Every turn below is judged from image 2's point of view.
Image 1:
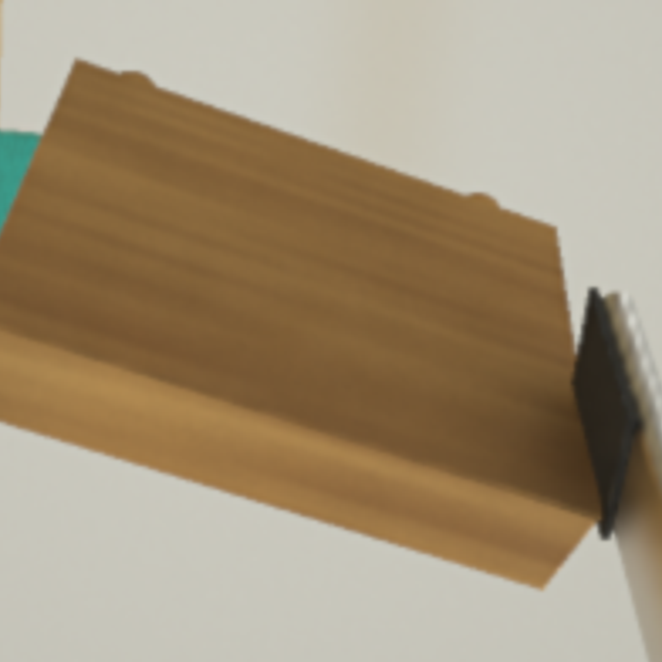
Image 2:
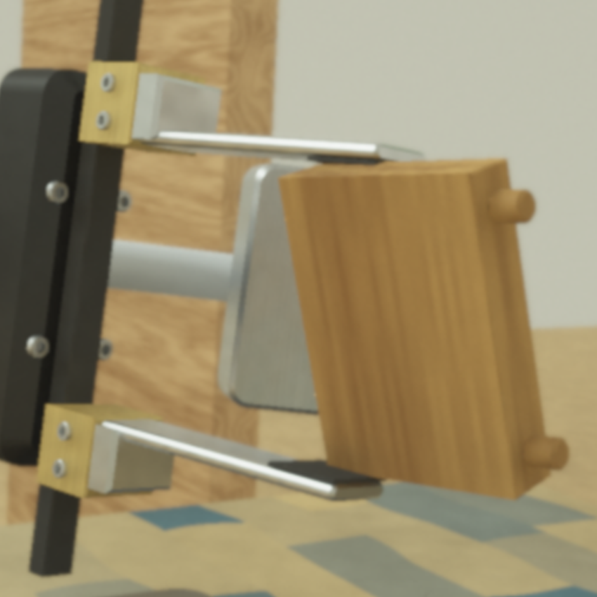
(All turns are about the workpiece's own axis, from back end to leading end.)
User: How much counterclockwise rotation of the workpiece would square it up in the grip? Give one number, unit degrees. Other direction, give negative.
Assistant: -20

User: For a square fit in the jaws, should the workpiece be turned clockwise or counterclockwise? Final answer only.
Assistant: Clockwise
